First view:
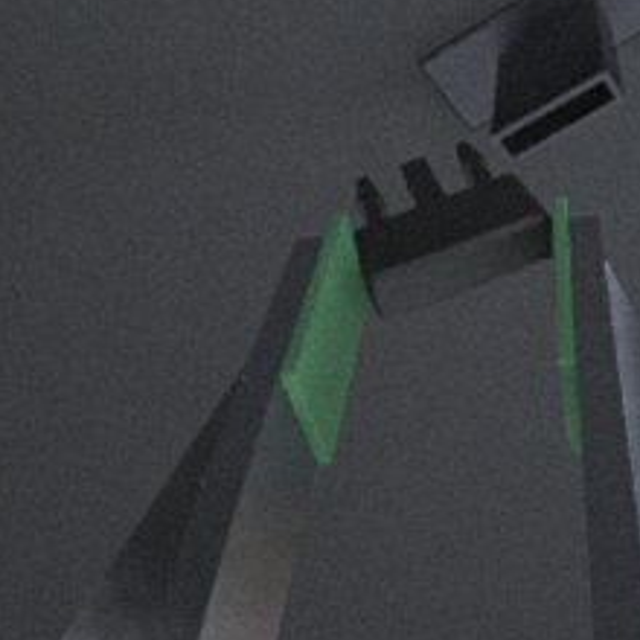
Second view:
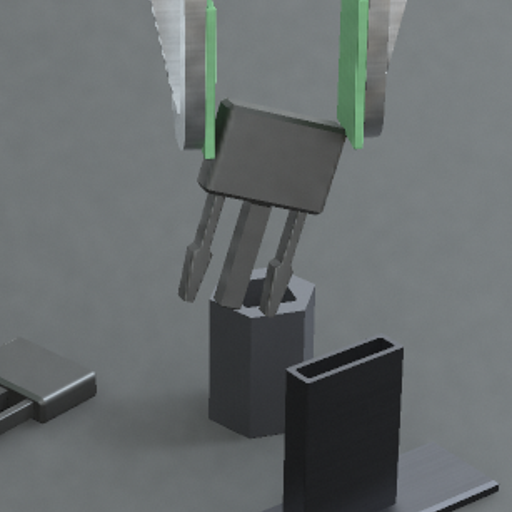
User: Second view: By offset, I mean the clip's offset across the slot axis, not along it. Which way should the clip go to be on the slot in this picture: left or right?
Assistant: right
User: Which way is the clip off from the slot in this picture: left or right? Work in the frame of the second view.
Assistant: left
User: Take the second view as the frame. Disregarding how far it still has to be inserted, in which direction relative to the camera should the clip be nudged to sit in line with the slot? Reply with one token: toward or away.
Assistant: away
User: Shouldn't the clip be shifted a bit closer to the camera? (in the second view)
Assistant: No
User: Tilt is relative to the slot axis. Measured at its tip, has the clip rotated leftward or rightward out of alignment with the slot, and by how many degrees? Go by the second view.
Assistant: Leftward, 15.6°
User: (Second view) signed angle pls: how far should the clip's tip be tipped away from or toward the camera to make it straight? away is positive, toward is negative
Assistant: +13.5°
